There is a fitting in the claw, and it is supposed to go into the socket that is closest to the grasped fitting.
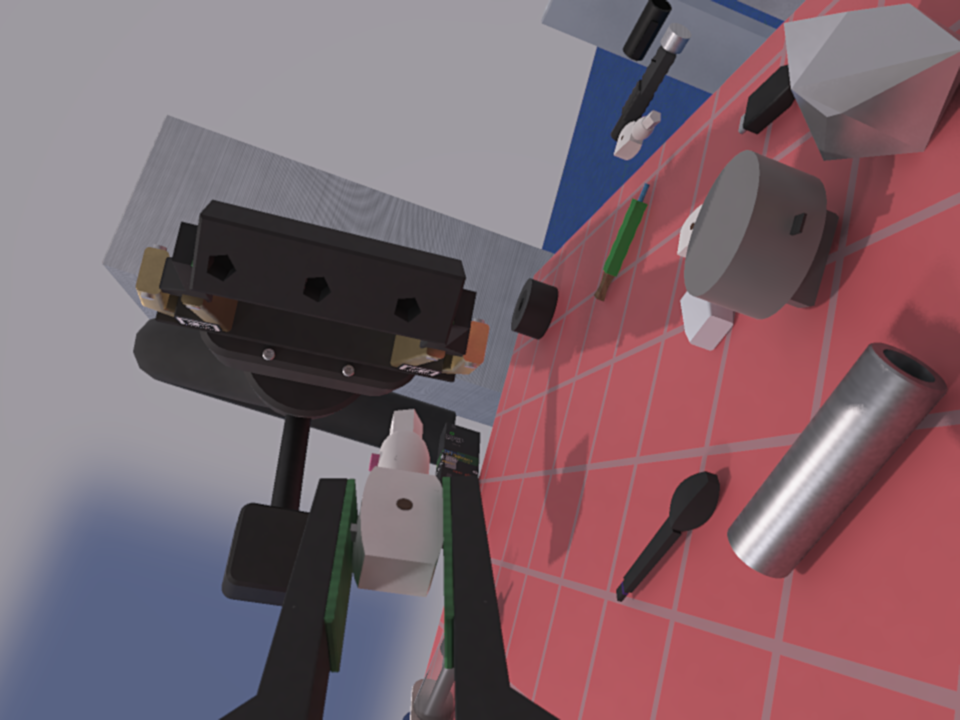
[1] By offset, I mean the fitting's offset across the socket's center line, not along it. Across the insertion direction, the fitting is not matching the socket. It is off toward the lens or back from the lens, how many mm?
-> Back from the lens, 4.8 mm.

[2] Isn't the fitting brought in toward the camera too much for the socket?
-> No

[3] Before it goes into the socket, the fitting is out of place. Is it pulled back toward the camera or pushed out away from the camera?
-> Pushed out

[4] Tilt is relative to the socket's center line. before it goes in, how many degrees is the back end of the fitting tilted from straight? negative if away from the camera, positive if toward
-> -3.0°

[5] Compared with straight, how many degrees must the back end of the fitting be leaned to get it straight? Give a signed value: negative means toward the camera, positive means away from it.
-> -3.0°

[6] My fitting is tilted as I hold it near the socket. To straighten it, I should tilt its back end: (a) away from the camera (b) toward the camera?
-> b

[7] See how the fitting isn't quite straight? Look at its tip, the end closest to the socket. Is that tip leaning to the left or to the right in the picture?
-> Right

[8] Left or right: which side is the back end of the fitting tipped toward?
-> Left

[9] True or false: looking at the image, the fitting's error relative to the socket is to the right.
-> False

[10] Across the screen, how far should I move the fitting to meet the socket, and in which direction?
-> 1.7 mm to the right

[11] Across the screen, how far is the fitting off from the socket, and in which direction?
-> 1.7 mm to the left
